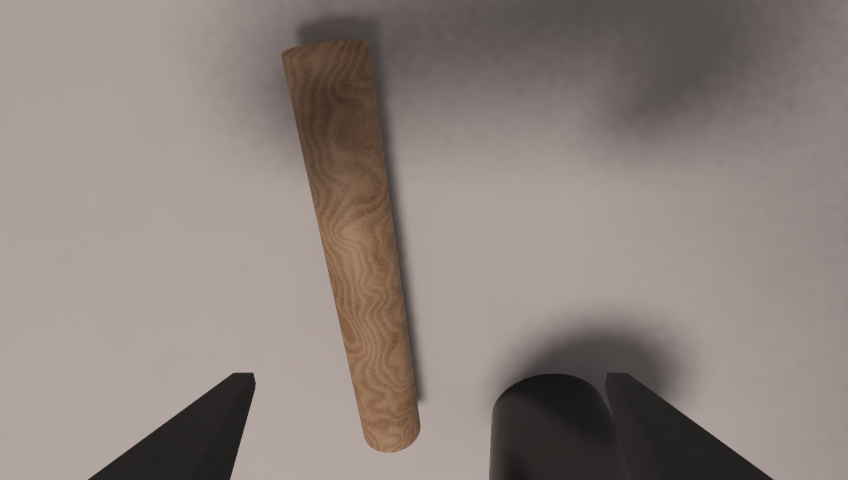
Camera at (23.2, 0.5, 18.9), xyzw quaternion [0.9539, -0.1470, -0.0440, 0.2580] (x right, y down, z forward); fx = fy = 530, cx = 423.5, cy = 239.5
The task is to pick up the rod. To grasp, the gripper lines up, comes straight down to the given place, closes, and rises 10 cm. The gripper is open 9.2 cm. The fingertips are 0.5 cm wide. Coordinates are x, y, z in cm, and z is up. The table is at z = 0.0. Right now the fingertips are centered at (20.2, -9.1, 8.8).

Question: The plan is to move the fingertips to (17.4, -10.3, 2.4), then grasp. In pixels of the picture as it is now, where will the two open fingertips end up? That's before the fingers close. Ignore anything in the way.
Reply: (250, 293) and (489, 293)

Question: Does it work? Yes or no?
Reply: No

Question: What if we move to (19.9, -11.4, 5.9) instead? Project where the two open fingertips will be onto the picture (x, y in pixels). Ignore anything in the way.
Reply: (303, 362) and (581, 363)

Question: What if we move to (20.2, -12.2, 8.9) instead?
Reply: (301, 455) and (622, 456)

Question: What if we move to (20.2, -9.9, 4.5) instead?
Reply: (300, 301) and (572, 301)

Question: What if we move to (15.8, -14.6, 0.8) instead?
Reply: (271, 354) and (473, 354)

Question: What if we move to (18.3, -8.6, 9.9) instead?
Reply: (162, 412) and (537, 412)

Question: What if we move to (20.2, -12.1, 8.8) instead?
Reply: (301, 450) and (620, 451)
